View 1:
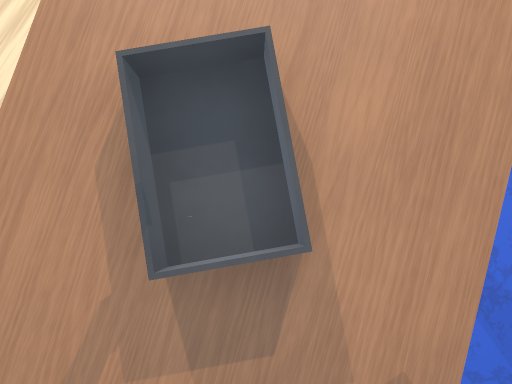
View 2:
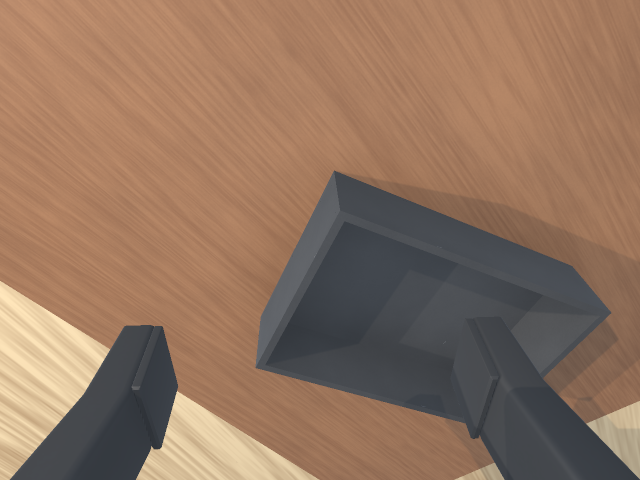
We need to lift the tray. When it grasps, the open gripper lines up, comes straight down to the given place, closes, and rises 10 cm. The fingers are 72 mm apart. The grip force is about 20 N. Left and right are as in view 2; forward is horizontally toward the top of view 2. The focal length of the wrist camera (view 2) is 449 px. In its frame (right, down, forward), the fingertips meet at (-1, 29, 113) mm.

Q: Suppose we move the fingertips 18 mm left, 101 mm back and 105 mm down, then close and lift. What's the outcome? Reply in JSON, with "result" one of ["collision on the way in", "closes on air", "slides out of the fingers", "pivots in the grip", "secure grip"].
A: {"result": "secure grip"}

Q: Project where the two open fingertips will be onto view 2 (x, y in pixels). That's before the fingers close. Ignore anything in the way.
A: (215, 339) and (342, 335)

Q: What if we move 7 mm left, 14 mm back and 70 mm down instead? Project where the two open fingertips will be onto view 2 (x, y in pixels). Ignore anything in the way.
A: (202, 247) and (382, 243)
